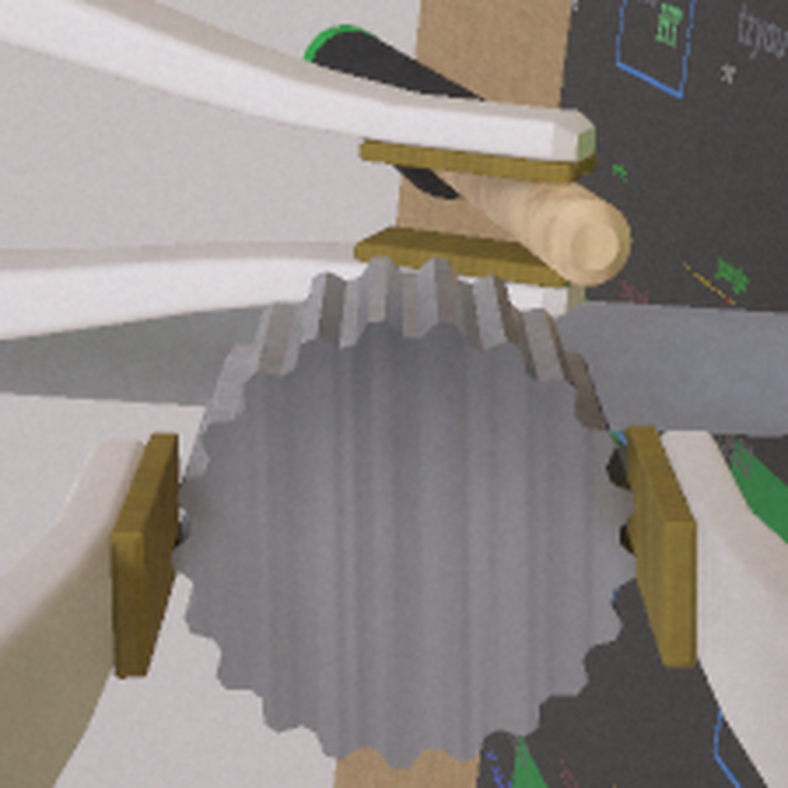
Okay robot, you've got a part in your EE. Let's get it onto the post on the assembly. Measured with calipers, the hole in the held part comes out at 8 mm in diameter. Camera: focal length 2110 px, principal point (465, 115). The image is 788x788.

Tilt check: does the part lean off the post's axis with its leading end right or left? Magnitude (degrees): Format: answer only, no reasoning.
10° right
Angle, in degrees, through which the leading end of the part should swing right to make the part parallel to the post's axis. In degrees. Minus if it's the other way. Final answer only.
-10
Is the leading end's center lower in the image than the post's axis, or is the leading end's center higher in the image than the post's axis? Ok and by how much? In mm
10.6 mm lower
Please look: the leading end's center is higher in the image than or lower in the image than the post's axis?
lower
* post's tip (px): (594, 246)
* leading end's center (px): (404, 455)
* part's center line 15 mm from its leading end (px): (405, 520)
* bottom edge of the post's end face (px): (594, 270)
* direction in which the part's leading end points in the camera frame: [-0.03, -0.14, 0.99]
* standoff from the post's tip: 23.6 mm
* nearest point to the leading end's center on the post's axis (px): (675, 304)
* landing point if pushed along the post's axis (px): (356, 377)
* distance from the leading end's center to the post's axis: 23.7 mm
